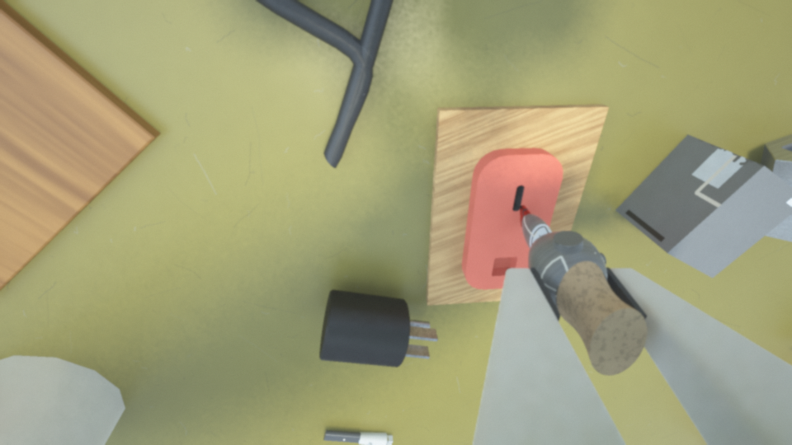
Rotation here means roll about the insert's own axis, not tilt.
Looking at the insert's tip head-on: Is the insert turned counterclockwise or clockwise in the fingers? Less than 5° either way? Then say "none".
Clockwise
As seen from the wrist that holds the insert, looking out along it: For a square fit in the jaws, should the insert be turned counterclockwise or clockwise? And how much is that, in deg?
Clockwise, 13°
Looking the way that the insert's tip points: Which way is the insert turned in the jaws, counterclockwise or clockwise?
Counterclockwise
